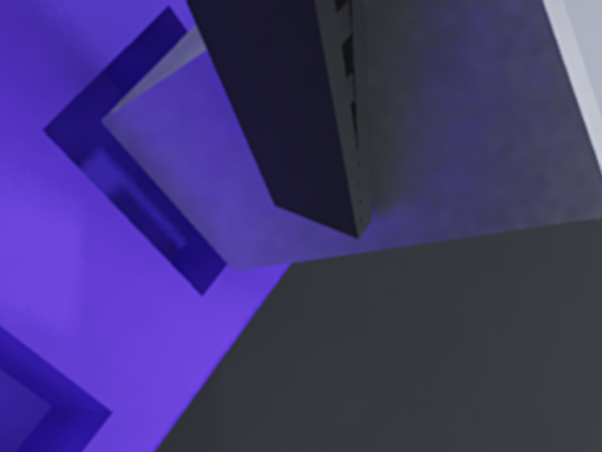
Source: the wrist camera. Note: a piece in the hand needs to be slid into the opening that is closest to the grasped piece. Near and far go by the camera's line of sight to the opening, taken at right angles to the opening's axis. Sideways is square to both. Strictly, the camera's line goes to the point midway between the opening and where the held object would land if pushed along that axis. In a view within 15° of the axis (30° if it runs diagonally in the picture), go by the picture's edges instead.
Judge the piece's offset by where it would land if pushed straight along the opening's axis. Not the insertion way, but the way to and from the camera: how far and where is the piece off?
4.4 mm too far from the camera
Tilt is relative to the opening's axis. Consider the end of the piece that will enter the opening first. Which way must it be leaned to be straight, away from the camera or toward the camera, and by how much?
Toward the camera, 3°
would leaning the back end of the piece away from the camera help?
yes
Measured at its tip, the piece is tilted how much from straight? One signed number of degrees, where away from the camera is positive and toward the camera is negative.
+3°
